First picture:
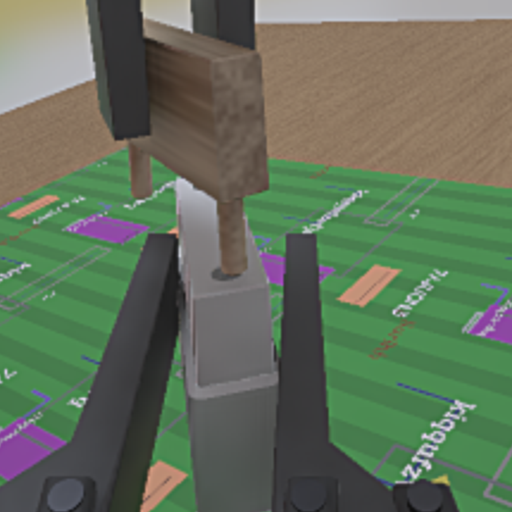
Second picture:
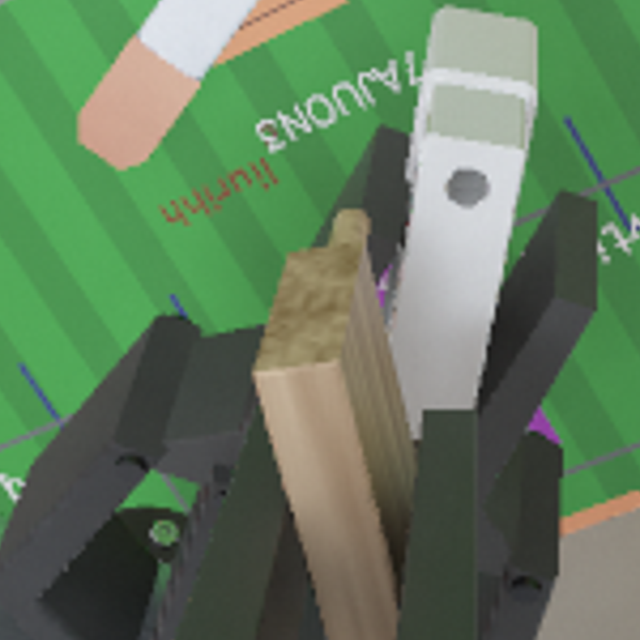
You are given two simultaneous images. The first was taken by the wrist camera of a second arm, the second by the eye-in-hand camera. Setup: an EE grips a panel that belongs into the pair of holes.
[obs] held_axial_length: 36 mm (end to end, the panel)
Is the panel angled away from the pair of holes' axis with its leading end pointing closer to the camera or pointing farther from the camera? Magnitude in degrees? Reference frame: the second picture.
0 deg

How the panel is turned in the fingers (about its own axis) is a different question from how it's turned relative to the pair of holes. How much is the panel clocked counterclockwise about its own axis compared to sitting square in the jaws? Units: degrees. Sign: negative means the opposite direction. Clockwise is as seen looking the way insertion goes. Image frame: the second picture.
11

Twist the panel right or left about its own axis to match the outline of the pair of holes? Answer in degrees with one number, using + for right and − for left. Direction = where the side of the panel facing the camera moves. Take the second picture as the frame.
20

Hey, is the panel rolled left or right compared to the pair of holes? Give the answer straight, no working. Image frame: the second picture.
left

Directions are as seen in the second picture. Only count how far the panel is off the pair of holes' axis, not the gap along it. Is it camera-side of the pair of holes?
No.
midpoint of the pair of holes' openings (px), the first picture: (214,223)
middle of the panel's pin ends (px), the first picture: (183,229)
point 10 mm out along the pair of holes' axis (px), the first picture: (211,171)
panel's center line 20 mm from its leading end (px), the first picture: (175,121)
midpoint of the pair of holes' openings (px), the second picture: (440,327)
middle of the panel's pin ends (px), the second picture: (386,359)
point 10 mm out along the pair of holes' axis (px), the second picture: (435,377)
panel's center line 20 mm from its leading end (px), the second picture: (368,470)
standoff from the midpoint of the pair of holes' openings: 0.2 cm
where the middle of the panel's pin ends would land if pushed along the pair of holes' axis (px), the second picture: (388,351)
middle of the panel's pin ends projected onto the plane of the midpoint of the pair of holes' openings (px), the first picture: (183,238)
